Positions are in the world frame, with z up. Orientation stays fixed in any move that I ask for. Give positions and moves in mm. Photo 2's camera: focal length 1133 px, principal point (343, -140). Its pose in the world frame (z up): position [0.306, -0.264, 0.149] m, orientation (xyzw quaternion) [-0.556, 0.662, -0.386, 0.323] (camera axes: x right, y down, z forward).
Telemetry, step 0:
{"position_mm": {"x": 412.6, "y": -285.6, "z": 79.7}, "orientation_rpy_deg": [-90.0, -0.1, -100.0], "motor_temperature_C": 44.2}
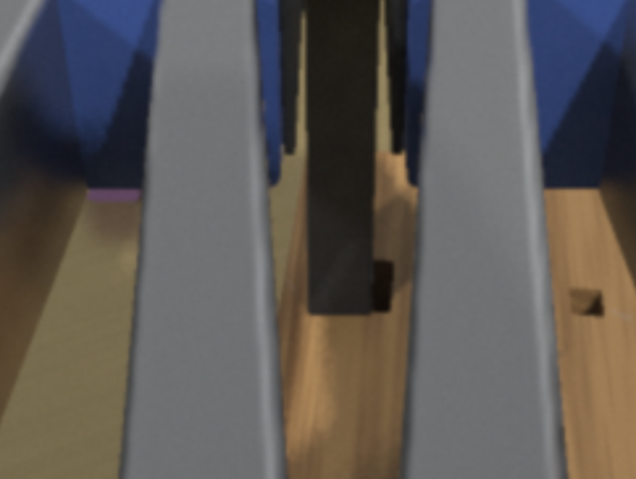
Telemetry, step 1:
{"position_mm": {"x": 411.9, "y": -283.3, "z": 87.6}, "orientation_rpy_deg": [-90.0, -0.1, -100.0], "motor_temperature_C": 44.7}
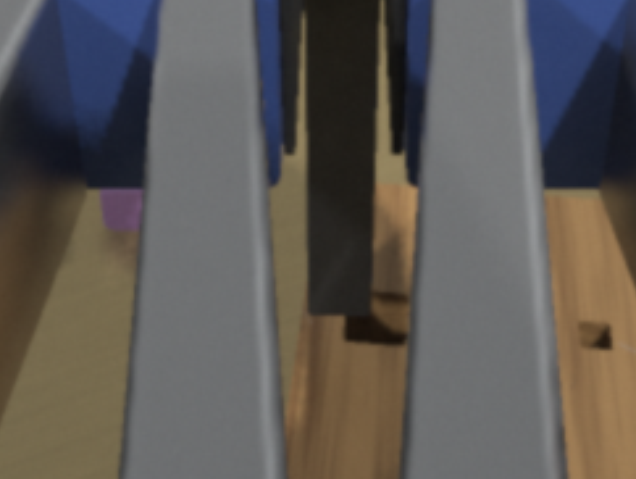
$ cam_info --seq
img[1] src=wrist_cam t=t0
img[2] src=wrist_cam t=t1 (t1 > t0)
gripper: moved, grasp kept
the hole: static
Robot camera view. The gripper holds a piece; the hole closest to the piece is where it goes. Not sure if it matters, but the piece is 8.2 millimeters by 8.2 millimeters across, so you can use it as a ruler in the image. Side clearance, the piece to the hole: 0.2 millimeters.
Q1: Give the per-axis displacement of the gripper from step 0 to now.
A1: {"x": -0.7, "y": 2.3, "z": 7.9}

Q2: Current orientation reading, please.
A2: [-90.0, -0.1, -100.0]

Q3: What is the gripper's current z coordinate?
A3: 87.6 mm
